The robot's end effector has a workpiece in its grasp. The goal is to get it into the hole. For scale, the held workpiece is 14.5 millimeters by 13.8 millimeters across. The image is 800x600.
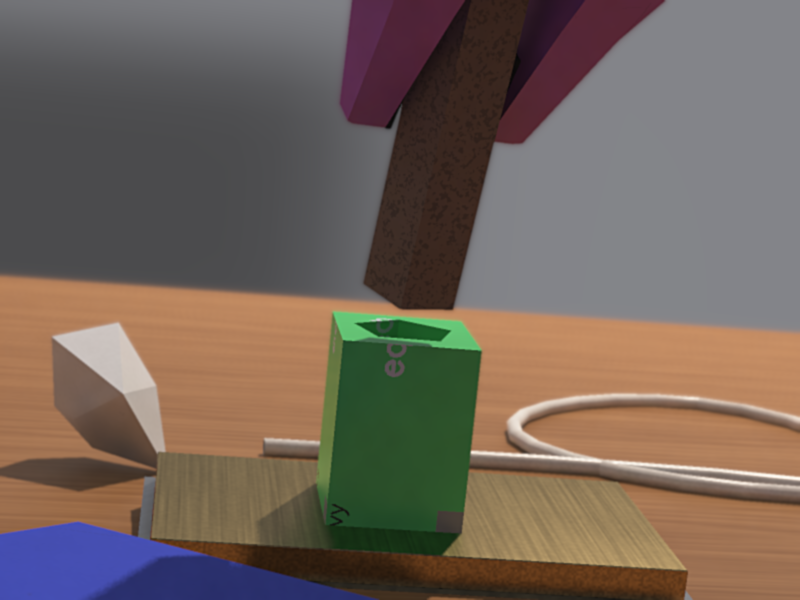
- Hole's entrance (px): (404, 330)

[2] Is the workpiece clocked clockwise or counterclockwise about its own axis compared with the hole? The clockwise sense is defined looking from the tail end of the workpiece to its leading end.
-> Counterclockwise

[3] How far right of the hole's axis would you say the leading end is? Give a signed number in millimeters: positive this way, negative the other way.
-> 0

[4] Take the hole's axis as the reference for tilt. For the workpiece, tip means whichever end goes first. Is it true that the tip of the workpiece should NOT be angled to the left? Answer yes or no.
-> yes
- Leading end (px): (411, 291)
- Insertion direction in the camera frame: [-0.10, 0.98, 0.18]

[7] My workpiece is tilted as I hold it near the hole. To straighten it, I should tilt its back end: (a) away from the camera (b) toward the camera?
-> a

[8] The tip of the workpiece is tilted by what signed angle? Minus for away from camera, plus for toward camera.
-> -14°

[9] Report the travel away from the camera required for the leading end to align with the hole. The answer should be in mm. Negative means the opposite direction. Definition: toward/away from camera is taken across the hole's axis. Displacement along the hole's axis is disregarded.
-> 7

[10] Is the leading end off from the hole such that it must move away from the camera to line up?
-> Yes
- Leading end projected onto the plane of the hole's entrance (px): (406, 339)
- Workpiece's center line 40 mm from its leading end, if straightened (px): (438, 28)
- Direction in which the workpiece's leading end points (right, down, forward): [-0.20, 0.89, 0.40]
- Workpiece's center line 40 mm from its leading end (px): (468, 43)
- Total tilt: 15°
